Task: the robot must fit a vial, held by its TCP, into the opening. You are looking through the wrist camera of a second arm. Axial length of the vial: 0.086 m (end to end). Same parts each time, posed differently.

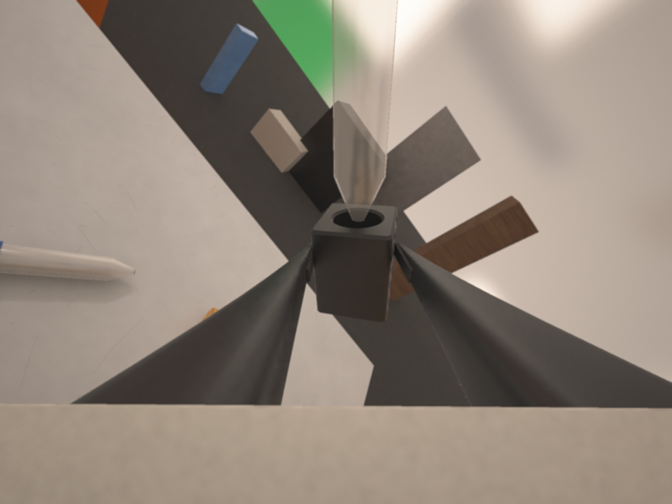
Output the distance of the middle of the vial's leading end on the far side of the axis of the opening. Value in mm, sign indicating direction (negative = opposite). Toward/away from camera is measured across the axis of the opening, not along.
-3
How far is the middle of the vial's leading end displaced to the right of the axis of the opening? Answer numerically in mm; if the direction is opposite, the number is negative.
0
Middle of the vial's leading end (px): (358, 219)
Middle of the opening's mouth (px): (357, 217)
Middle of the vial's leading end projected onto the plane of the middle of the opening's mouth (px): (358, 220)
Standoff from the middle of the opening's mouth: 0 mm

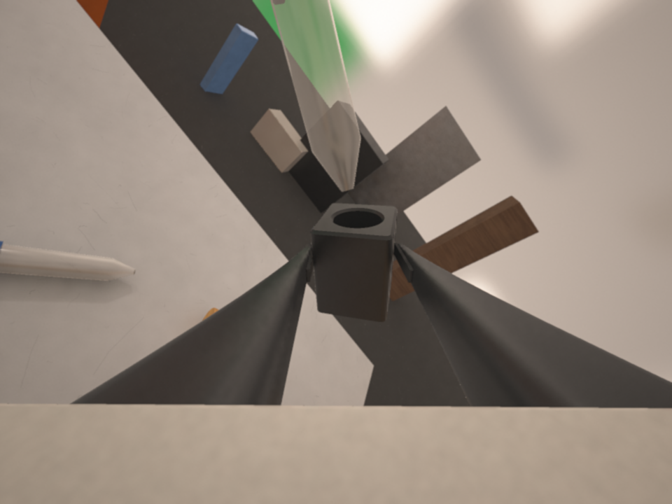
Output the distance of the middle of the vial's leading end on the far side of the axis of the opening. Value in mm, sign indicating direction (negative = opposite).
+1
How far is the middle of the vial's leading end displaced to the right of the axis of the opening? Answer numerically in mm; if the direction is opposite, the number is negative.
-4
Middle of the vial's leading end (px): (347, 189)
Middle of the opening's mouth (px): (357, 217)
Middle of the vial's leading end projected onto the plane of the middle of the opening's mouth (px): (347, 216)
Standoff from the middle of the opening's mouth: 11 mm

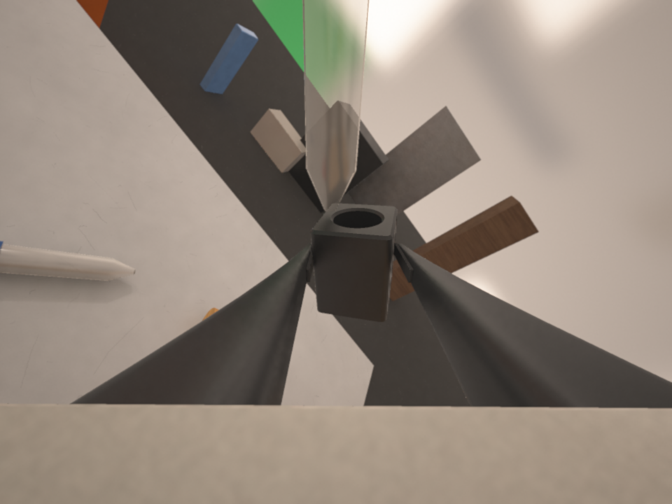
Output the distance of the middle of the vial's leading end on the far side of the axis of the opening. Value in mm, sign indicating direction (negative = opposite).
+3
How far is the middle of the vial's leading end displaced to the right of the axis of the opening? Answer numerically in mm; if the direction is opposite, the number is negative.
-11
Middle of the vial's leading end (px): (330, 209)
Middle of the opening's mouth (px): (357, 217)
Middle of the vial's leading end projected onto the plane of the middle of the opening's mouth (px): (330, 215)
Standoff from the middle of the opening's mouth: 3 mm

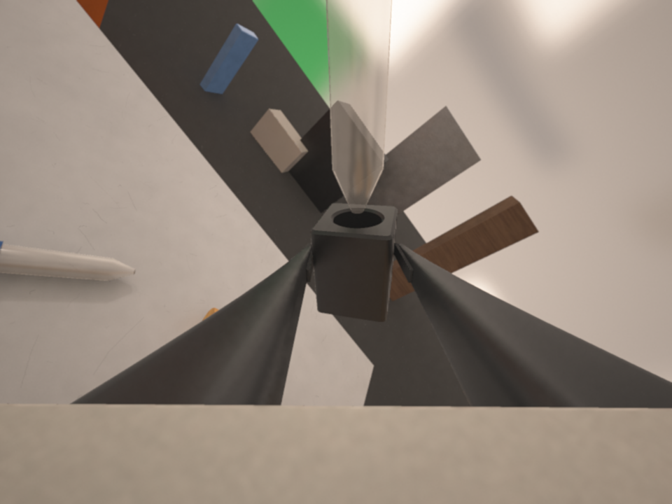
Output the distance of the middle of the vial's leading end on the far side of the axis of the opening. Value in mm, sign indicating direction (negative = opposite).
0
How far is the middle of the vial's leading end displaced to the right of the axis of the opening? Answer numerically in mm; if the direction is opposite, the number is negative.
0
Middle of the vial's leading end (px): (357, 211)
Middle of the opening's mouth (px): (357, 217)
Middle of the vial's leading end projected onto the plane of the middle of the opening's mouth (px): (357, 217)
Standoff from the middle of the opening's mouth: 3 mm

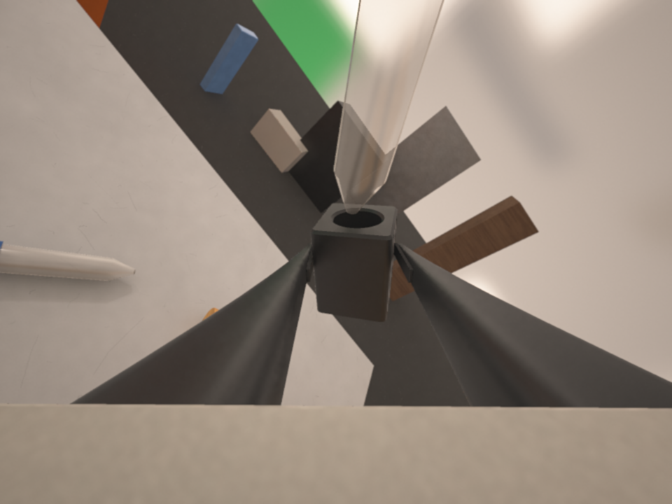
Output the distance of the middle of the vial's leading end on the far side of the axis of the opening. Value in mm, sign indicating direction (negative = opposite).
-2
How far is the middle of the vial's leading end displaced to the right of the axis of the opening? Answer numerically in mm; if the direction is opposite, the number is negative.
-2
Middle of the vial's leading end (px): (351, 210)
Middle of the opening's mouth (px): (357, 217)
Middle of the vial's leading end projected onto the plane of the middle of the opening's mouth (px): (351, 218)
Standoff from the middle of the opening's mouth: 4 mm

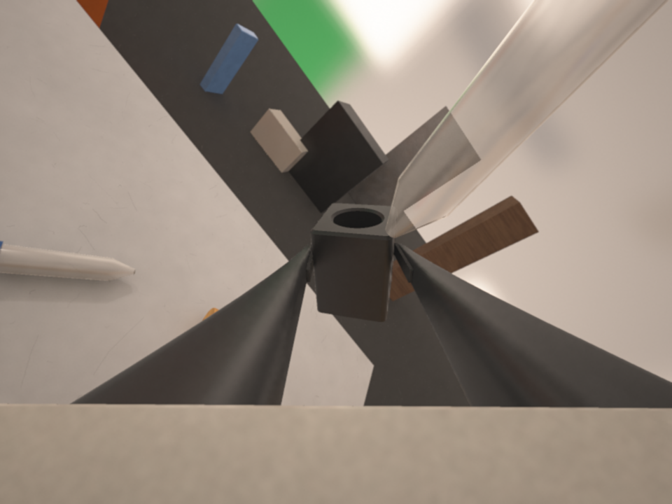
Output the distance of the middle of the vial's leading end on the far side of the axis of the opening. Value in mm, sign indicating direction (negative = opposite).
-17
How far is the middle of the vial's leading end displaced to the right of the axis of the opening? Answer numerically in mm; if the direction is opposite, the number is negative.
+13
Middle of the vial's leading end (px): (391, 232)
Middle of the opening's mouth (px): (357, 217)
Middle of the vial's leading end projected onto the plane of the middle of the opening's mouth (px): (390, 236)
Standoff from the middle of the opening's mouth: 1 mm

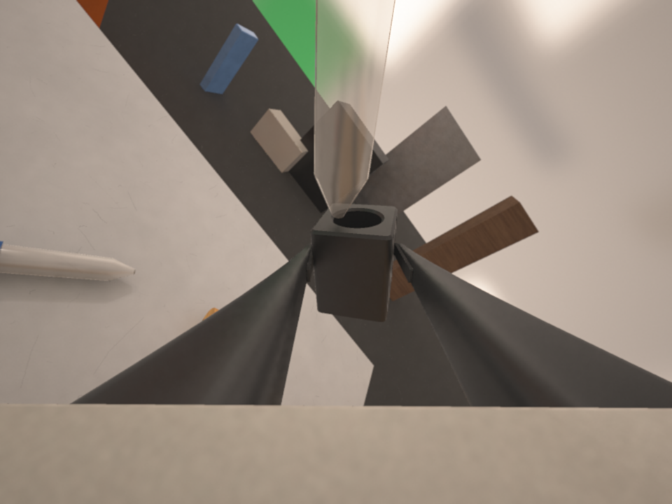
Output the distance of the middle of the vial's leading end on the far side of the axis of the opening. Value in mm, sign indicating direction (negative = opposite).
-5
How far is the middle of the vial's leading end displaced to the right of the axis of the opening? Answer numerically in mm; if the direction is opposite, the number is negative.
-8
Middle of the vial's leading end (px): (337, 214)
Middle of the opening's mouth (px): (357, 217)
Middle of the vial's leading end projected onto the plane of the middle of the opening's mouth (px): (338, 221)
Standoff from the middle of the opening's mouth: 3 mm

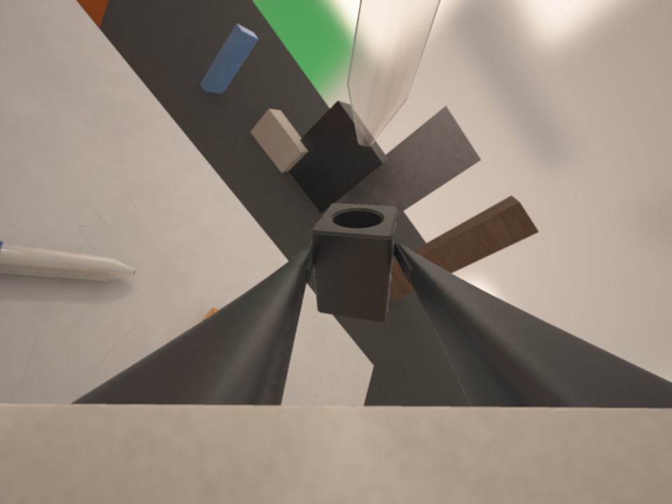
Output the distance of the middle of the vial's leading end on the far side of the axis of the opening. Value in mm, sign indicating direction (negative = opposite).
-4
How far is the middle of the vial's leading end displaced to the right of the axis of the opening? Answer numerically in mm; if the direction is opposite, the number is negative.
+2
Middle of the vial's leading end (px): (364, 143)
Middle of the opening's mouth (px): (357, 217)
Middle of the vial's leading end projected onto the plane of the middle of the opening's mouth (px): (363, 220)
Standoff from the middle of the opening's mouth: 29 mm
